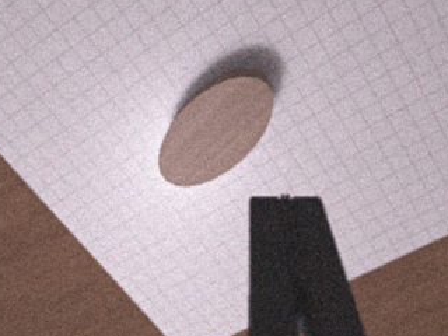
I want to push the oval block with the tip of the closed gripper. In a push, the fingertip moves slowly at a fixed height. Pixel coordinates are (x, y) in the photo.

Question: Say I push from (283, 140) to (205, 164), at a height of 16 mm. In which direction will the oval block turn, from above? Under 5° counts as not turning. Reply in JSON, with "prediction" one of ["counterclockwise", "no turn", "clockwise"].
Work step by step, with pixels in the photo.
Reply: In the photo, it goes mostly left.
The center of mass is at (215, 127).
The push's line passes below the center of mass.
Pushing left, below the center of mass, turns it clockwise.
Answer: {"prediction": "clockwise"}
